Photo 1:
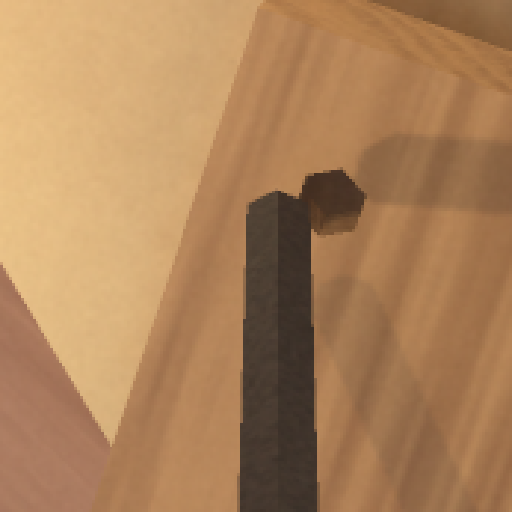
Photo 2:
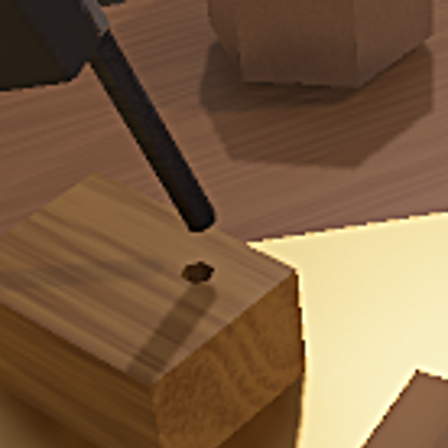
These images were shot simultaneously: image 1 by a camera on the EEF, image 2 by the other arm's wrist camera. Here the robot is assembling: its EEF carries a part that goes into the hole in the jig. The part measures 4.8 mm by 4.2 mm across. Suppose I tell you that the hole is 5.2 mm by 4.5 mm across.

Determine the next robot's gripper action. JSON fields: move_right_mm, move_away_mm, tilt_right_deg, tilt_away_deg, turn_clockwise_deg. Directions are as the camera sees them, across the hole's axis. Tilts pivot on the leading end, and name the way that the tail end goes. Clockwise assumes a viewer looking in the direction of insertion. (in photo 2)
{"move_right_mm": -1.9, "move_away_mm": -2.2, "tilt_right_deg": 19, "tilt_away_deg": -4, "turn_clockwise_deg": 17}
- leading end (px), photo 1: x=278, y=218
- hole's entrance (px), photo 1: x=330, y=202
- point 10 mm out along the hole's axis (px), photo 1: x=316, y=239
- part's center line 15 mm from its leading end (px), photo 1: x=278, y=356
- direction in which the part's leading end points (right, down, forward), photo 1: [0.00, -0.42, 0.91]
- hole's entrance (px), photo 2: x=197, y=272
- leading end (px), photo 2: x=203, y=223
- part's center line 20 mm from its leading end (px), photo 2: x=139, y=114
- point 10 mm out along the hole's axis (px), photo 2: x=189, y=217
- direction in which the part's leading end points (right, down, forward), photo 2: [0.39, 0.65, 0.65]
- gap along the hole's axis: 7.1 mm
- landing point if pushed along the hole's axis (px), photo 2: x=209, y=261
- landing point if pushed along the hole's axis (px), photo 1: x=290, y=193
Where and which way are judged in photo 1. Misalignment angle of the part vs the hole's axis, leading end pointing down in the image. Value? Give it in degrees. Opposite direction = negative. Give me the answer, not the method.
-18.5
